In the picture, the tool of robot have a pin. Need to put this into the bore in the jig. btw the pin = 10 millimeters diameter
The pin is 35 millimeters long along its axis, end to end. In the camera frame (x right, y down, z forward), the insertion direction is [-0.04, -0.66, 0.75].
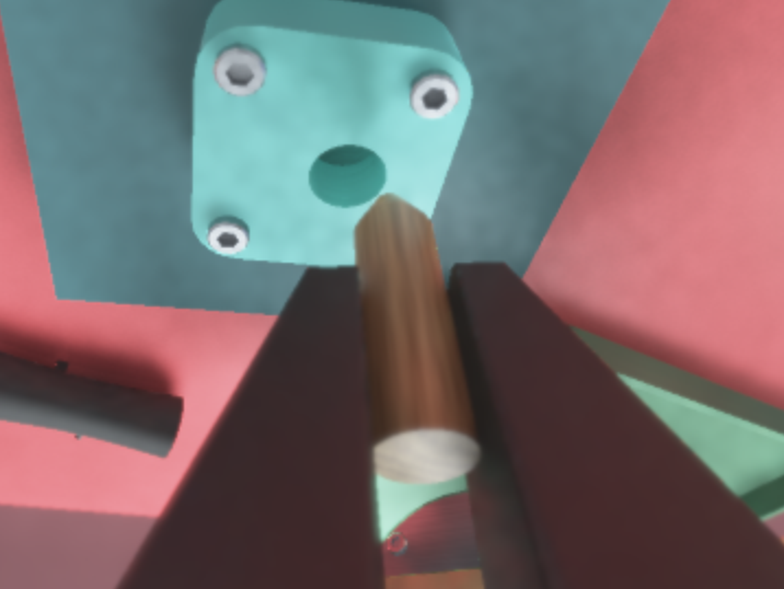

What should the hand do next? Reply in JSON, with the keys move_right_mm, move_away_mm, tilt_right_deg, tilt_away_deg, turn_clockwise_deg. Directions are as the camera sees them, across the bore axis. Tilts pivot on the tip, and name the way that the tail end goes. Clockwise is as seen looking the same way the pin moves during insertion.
{"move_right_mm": -5.0, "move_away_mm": -0.4, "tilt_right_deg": 1, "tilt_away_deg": 0, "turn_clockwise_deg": 0}
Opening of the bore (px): (347, 177)
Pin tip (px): (388, 203)
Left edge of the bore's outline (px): (308, 183)
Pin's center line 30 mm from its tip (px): (416, 404)
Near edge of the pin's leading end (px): (387, 192)
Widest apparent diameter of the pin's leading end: 27 px
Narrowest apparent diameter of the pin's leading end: 20 px
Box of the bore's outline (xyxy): [308, 144, 386, 207]
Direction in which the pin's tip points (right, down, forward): [-0.01, -0.67, 0.74]
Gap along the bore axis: 6 mm
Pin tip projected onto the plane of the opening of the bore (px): (383, 174)
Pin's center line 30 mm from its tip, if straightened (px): (424, 402)
